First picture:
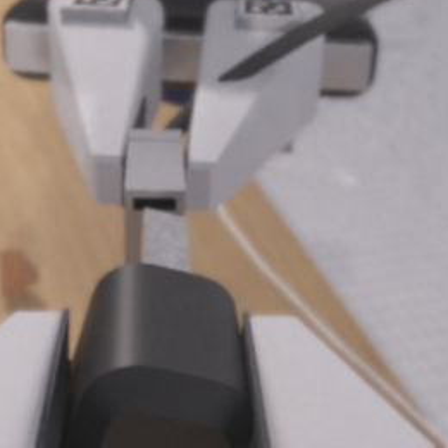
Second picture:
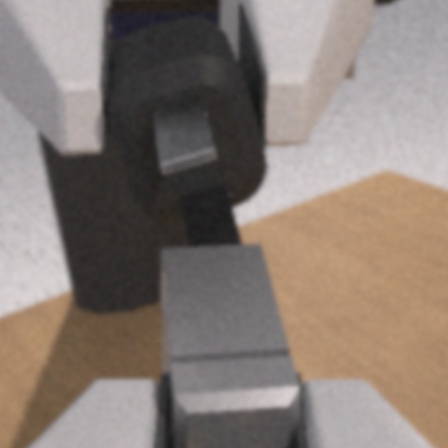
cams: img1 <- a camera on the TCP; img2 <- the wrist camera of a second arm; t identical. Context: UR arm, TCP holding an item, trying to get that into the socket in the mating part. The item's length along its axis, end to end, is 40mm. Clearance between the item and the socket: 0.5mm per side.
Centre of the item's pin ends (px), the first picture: (152, 251)
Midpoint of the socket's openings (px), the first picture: (154, 237)
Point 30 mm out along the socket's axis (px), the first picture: (152, 365)
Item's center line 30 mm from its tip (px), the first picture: (152, 406)
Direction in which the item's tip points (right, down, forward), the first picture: [-0.02, -0.31, 0.95]
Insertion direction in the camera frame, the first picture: [-0.01, -0.32, 0.95]
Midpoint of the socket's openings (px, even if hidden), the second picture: (211, 325)
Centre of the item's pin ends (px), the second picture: (203, 211)
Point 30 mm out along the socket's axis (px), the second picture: (190, 193)
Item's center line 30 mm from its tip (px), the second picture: (183, 111)
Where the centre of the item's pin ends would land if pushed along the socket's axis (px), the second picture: (214, 271)
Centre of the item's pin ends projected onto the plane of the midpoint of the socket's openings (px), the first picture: (152, 205)
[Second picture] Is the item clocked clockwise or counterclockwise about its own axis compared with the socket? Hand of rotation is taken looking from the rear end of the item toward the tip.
Clockwise
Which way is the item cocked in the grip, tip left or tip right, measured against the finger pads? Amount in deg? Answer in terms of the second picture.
Right, 1°
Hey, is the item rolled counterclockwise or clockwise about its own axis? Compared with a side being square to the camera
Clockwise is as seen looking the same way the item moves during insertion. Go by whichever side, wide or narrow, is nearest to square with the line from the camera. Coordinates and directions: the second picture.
Clockwise
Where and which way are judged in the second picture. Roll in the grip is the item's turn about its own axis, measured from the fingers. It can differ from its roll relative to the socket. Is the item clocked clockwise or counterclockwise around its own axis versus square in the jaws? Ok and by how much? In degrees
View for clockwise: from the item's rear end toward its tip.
Clockwise, 15°
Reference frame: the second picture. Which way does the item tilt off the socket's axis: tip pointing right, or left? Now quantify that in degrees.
Right, 1°
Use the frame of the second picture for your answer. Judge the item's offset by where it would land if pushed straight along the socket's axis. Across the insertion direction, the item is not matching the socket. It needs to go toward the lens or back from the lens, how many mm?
Back from the lens, 6.0 mm.
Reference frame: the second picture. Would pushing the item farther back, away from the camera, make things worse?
No
